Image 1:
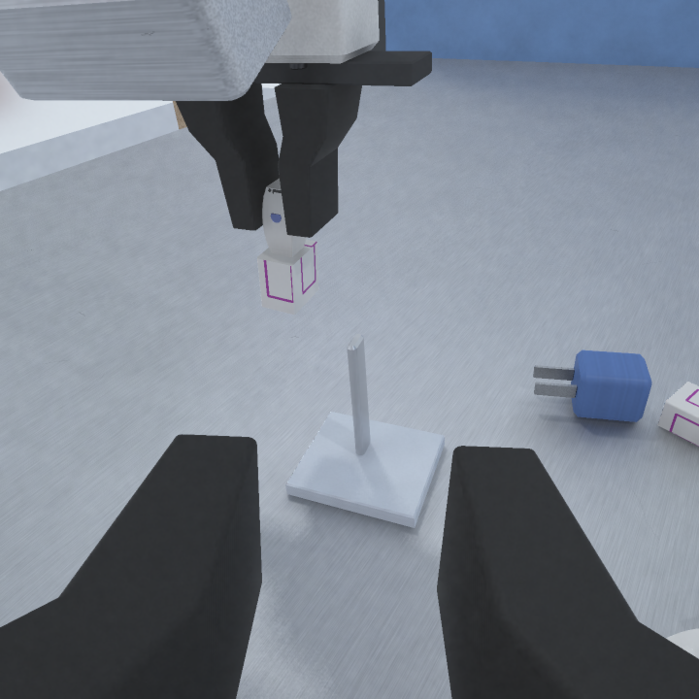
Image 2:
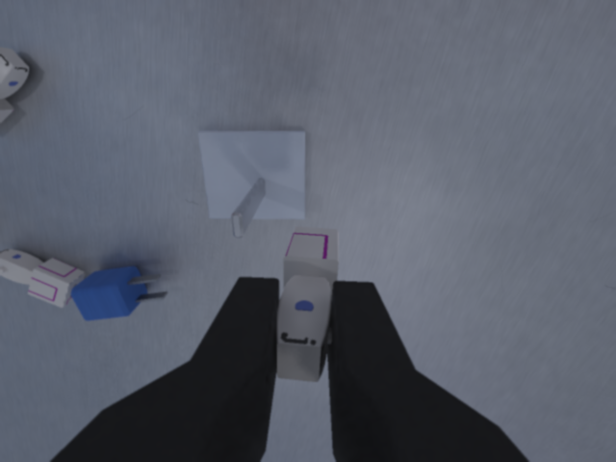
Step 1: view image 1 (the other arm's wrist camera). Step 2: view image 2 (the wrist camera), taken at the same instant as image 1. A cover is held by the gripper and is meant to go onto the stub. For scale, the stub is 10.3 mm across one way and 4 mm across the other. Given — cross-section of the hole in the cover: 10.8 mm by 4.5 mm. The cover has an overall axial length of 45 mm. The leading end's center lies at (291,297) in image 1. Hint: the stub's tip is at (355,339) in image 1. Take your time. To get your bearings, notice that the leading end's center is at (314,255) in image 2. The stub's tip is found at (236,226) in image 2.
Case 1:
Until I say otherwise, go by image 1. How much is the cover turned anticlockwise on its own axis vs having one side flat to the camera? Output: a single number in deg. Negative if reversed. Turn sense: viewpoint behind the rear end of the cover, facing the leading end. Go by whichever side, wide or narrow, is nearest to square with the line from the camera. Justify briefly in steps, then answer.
Across its leading end, its midline runs from (274,294) to (307,302)
Square to the camera, that would run from (272,299) to (309,296)
So it's rolled about 30° clockwise
So: -30

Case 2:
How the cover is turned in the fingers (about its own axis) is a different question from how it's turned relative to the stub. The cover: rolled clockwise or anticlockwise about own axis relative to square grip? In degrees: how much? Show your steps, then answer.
Across its leading end, its midline runs from (274,294) to (307,302)
Square in the fingers, that would run from (274,294) to (307,302)
So it's rolled about 0°
So: 0°

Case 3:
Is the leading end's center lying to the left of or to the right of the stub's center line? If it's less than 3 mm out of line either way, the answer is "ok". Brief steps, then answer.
Leading end at (291,297), stub at (355,339)
Gap along the axis ≈ 10.2 mm
Pushed straight on, it lands at (294,320)
Its miss has a component of 58.3 px to the left
Scale that way ≈ 2.61 px/mm
Offset = 58.3 / 2.61 = 22.3 mm
So: Left

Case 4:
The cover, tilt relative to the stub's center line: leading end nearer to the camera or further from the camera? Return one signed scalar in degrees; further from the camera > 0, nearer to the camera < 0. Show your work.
Leading end at (291,297)
20 mm back along its center line: (287,251)
If it were straight, that would be at (284,250)
The difference has a component of 0.8 px nearer to the camera
At about 1.17 px/mm, that's 0.8 / 1.17 = 0.7 mm
Its rear end leans asin(0.7 / 20) = 2° that way, so its leading end points further from the camera
So: 2

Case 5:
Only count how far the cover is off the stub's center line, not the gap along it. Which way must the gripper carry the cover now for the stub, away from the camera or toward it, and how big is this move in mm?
Toward the camera, 18.5 mm.

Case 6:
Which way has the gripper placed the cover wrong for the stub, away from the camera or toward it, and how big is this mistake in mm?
Away from the camera, 18.5 mm.

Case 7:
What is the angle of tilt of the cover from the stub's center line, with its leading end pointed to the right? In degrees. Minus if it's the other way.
-4

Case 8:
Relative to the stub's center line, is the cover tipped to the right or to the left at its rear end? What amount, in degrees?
4° right

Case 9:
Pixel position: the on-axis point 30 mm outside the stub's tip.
(349,267)

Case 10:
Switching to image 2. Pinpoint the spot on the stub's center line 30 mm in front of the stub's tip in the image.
(210,268)

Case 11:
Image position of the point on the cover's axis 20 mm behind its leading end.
(309,290)

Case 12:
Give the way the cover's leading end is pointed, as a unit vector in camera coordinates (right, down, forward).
[0.09, -0.39, 0.92]

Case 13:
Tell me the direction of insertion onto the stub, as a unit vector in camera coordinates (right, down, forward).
[0.02, -0.39, 0.92]

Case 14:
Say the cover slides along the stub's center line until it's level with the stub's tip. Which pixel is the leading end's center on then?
(314,242)

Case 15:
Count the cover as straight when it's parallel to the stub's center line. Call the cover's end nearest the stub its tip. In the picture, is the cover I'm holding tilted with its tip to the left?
No

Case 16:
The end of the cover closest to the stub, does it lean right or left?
It leans right.
